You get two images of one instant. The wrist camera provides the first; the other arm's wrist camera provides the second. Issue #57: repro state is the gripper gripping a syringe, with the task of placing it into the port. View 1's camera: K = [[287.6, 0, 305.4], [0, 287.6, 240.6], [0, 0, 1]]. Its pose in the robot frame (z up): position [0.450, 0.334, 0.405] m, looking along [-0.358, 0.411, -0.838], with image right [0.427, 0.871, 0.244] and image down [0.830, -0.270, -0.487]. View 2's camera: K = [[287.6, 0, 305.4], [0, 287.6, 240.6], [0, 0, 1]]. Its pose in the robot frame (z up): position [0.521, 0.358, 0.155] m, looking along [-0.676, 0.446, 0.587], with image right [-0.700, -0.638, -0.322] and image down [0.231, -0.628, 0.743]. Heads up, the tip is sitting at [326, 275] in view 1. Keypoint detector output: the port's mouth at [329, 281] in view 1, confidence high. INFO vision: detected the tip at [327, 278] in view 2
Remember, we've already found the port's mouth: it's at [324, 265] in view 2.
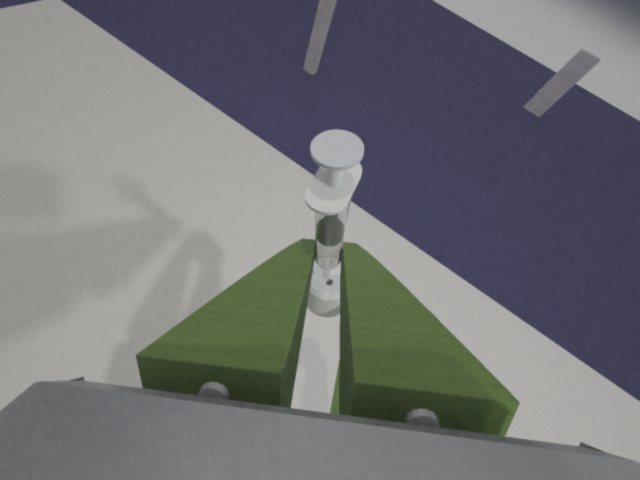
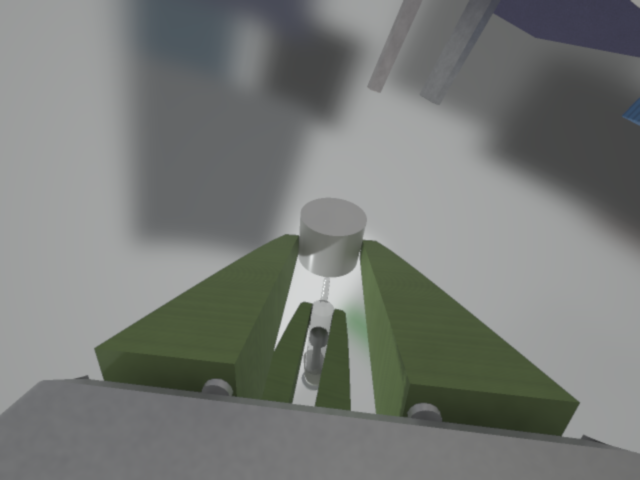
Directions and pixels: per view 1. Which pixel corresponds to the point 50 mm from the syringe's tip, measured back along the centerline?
[330, 229]
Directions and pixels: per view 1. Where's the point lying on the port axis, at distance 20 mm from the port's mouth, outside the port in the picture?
[331, 264]
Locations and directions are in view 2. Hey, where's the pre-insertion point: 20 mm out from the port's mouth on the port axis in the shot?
[321, 290]
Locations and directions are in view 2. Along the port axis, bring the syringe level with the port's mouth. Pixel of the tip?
[328, 267]
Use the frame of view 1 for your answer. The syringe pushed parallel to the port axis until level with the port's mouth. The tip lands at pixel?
[325, 282]
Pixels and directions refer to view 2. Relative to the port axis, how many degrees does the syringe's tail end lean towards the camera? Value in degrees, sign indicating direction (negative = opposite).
7
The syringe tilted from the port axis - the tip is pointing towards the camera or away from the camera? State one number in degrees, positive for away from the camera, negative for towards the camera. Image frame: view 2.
7
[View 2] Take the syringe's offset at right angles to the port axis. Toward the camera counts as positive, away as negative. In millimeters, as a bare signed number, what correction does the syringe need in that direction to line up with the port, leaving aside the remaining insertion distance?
-1.1
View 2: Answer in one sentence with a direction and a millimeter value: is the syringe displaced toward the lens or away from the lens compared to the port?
It is displaced 1.1 mm toward the lens.
